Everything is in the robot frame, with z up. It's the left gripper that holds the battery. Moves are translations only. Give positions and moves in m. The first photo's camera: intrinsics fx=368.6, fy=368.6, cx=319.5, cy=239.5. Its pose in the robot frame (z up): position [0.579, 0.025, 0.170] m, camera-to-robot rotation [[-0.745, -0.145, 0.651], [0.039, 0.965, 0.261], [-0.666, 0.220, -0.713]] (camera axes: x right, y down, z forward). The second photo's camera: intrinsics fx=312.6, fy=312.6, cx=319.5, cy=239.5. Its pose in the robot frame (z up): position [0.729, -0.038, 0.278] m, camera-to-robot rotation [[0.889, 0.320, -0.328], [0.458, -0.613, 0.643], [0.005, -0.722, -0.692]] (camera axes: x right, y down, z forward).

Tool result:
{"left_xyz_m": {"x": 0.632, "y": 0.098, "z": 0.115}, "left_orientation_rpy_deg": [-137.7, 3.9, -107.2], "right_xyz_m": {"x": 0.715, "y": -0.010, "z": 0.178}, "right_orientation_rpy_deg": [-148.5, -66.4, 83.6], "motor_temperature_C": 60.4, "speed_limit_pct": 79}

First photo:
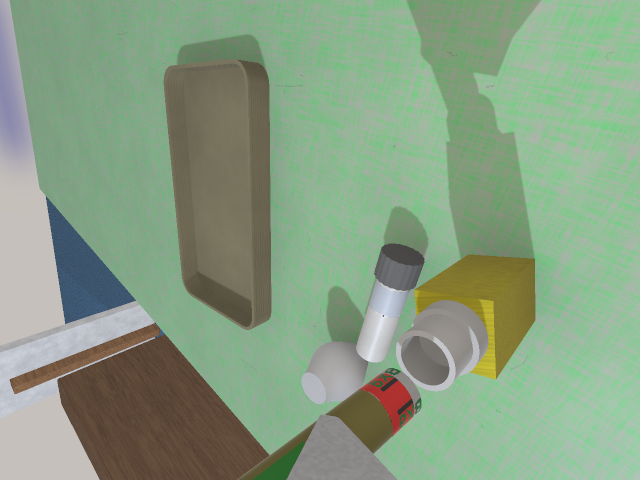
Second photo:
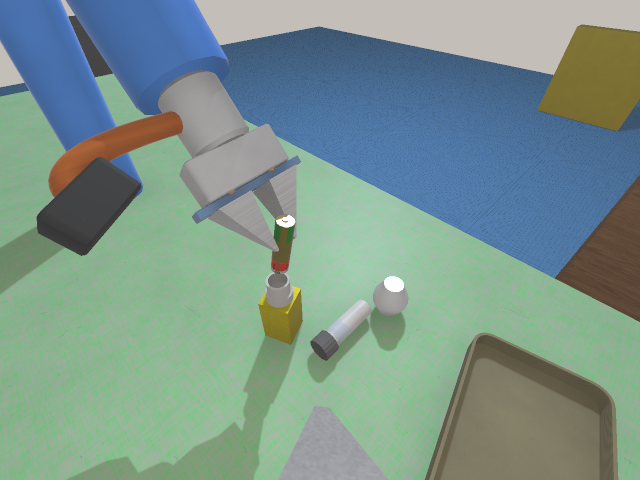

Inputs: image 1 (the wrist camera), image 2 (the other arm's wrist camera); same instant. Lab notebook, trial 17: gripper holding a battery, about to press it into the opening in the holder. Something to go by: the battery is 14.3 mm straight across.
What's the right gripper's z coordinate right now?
0.178
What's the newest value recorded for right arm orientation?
[-148.5, -66.4, 83.6]
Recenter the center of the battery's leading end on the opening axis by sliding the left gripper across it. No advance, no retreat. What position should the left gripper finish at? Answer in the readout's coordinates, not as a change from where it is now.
{"x": 0.631, "y": 0.094, "z": 0.115}
